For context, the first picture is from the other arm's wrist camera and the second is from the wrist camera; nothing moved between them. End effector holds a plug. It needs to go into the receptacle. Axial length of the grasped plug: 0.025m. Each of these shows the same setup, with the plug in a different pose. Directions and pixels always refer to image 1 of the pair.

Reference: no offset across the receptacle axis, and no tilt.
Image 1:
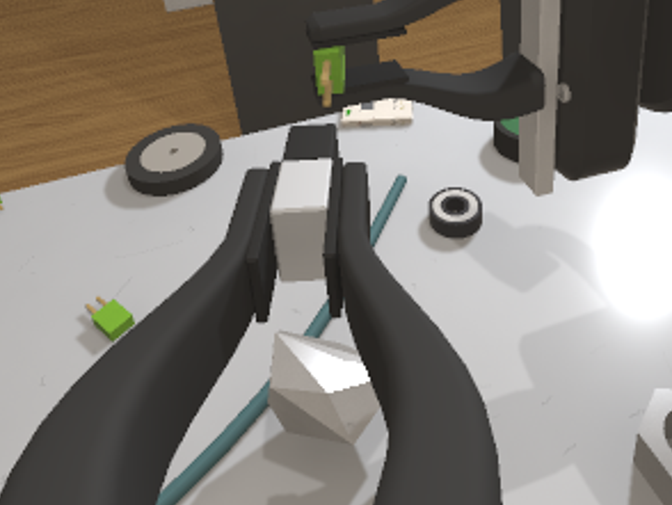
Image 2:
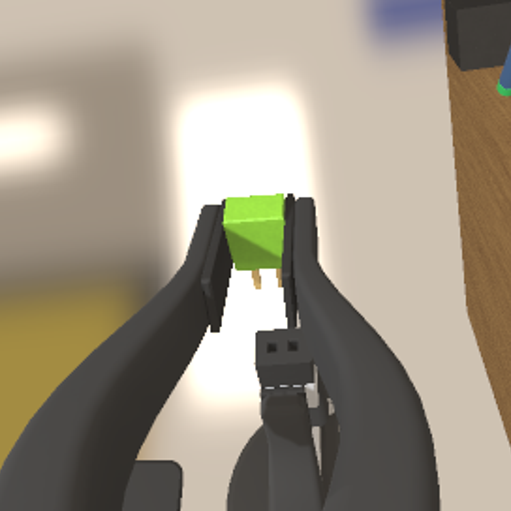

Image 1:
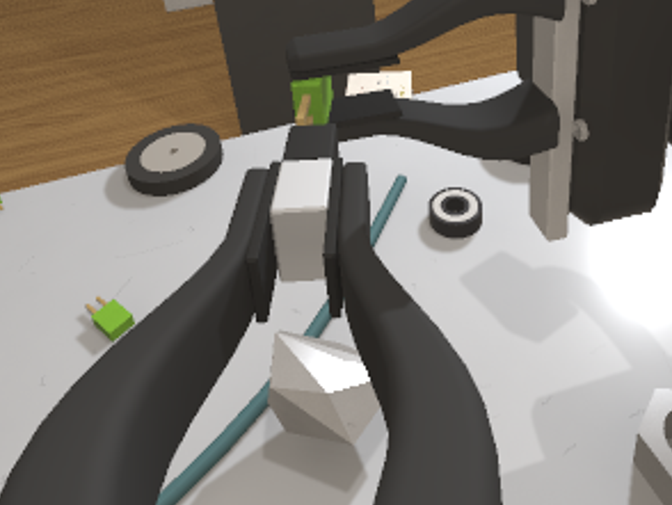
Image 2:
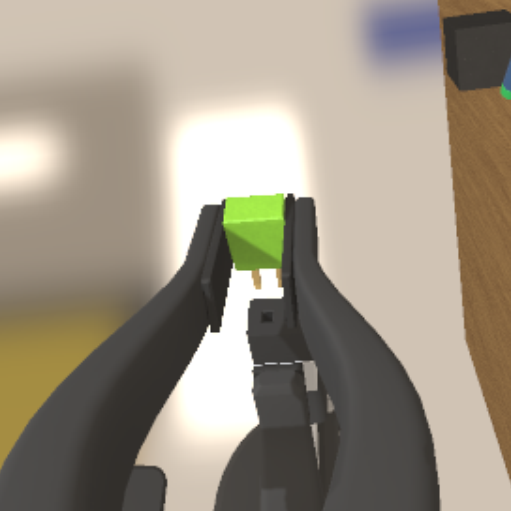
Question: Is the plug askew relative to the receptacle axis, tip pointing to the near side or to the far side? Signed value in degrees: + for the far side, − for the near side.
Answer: 1
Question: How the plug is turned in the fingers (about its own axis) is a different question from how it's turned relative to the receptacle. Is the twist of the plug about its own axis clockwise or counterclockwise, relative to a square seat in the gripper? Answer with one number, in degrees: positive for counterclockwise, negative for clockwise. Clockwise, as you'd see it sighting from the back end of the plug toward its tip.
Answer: 0
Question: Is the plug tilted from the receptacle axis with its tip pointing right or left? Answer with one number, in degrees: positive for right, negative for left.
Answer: -2
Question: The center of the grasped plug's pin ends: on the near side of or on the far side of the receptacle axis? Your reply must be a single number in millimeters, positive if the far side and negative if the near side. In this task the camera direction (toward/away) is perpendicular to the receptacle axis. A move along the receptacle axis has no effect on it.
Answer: -1
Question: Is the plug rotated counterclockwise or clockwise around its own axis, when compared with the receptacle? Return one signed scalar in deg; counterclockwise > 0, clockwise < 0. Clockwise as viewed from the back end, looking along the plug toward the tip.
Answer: 0
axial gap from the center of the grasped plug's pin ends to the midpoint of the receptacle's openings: 6 mm

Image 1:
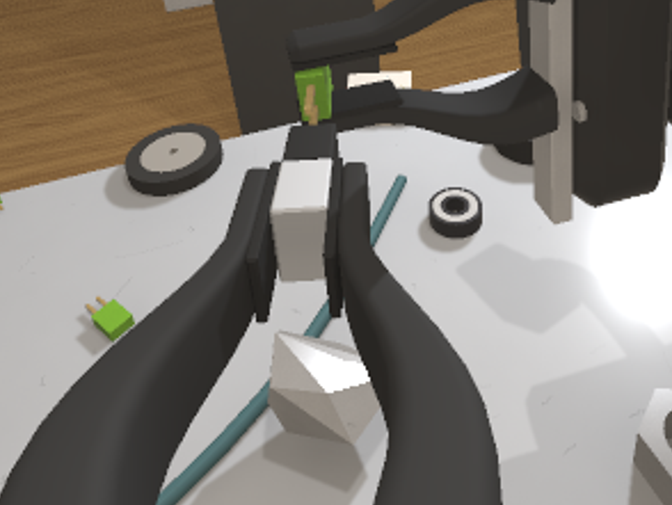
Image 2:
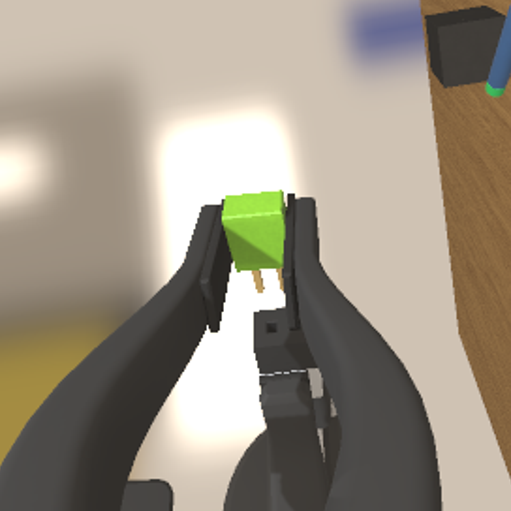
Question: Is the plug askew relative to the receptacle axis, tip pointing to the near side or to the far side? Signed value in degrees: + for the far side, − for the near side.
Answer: 1
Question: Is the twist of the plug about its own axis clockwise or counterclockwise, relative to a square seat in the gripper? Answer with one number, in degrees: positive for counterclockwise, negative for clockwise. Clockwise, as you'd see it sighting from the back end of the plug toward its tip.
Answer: 0
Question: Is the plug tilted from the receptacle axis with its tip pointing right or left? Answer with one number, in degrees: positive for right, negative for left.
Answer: 2
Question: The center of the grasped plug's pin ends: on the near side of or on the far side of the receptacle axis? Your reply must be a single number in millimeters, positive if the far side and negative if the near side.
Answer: -1
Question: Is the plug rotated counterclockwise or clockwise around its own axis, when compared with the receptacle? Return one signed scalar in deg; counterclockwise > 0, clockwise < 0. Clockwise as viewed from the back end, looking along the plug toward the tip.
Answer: -3
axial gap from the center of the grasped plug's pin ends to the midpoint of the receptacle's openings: 10 mm

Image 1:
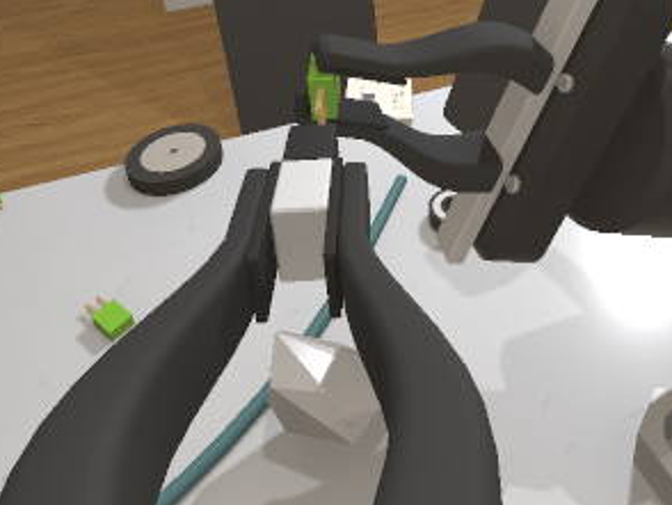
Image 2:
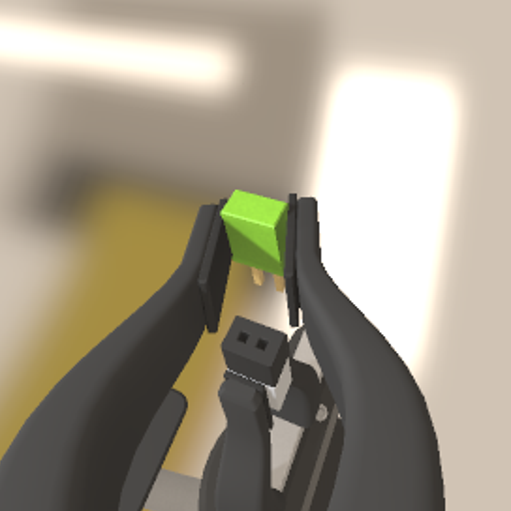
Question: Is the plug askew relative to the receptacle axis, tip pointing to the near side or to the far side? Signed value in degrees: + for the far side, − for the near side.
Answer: 2
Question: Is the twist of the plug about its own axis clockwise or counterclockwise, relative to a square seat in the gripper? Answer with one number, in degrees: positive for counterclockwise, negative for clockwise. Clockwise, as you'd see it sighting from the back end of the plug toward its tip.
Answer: -23
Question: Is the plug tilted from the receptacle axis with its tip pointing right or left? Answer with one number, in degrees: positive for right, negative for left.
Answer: 0
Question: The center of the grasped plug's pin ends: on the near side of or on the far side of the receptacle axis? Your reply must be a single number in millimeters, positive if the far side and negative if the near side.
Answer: 7
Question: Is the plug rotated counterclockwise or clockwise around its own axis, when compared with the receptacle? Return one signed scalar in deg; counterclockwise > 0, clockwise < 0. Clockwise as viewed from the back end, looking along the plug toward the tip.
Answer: 0
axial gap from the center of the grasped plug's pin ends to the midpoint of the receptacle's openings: 24 mm

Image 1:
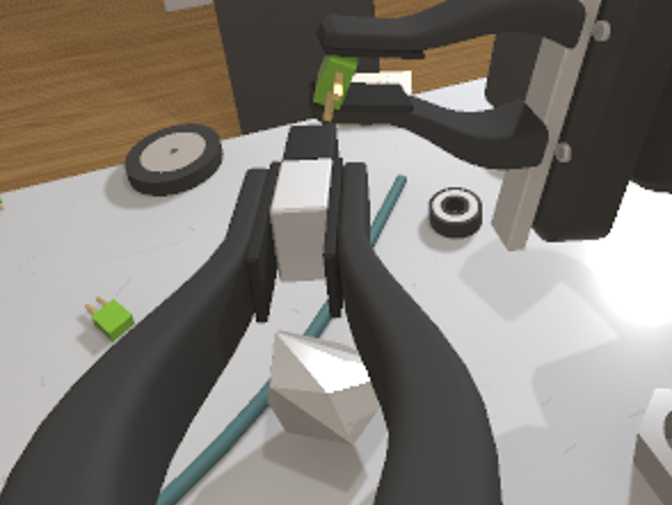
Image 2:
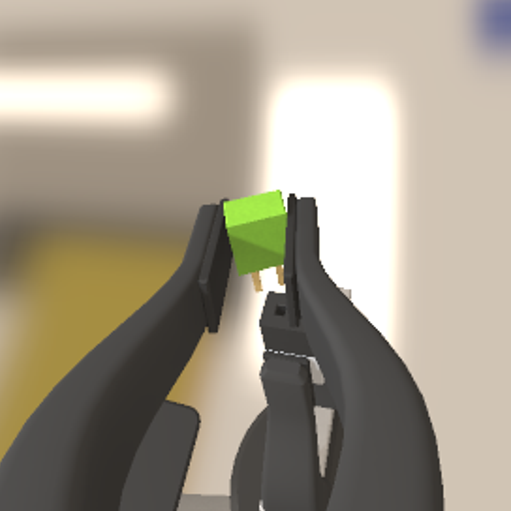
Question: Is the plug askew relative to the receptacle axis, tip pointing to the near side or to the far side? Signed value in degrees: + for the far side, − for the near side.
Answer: 0
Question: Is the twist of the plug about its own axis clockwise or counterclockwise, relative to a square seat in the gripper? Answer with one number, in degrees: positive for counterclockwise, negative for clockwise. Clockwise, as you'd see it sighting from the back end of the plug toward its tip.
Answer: 12
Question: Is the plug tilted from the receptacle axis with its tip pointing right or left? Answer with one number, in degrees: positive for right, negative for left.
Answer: 0
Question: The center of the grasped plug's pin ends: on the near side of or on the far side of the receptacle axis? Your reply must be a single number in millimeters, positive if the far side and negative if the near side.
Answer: -3
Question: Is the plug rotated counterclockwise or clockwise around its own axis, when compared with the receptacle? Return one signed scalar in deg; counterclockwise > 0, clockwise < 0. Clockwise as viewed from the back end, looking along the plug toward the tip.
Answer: 25
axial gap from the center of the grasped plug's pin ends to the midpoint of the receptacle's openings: 13 mm

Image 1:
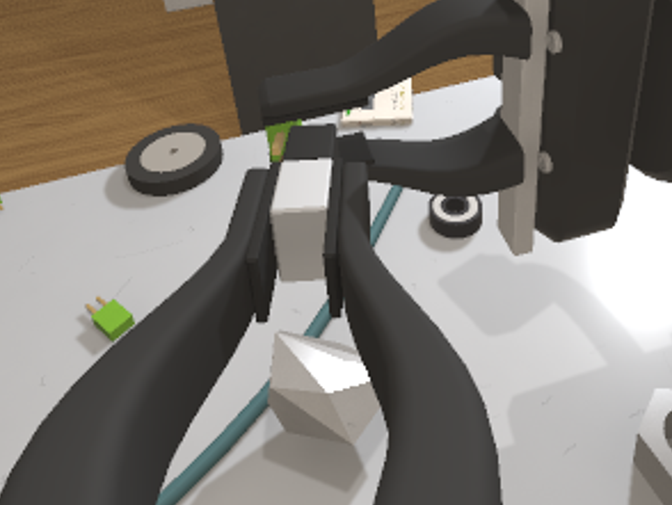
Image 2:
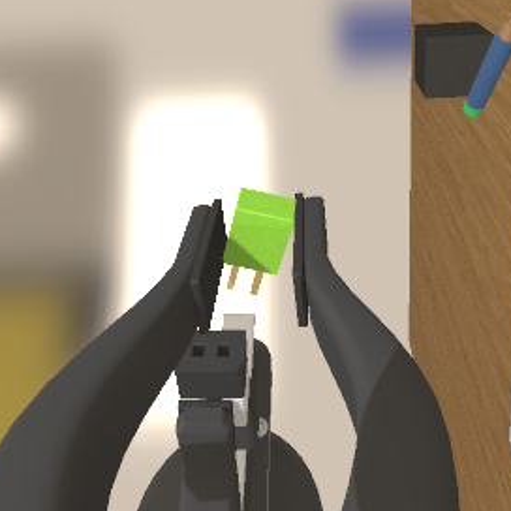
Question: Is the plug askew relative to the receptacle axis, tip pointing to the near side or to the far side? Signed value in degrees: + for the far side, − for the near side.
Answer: -13
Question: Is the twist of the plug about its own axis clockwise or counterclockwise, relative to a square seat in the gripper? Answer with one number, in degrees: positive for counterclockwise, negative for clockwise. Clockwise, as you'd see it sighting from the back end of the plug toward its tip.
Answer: -4
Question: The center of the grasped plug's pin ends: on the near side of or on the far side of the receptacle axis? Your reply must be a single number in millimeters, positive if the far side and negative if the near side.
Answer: 8
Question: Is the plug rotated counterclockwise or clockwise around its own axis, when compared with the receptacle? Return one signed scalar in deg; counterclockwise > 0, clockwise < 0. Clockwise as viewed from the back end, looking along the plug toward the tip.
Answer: -5
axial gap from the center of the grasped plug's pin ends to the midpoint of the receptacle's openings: 7 mm
